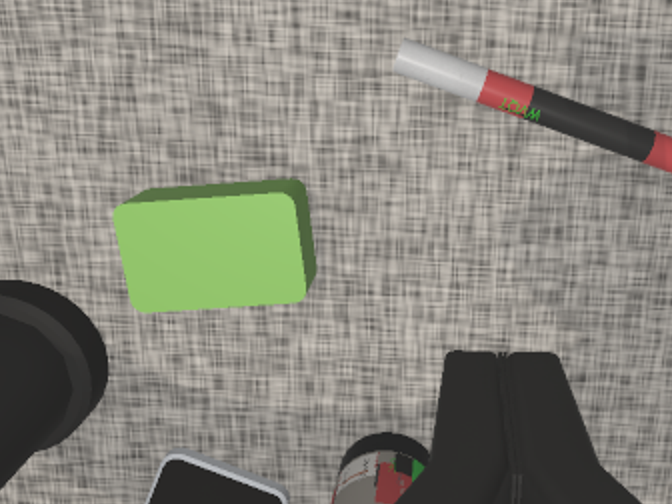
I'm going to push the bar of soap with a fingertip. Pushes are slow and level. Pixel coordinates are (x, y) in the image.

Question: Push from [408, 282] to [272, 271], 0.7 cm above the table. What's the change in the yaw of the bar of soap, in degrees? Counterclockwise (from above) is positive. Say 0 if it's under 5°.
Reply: -11
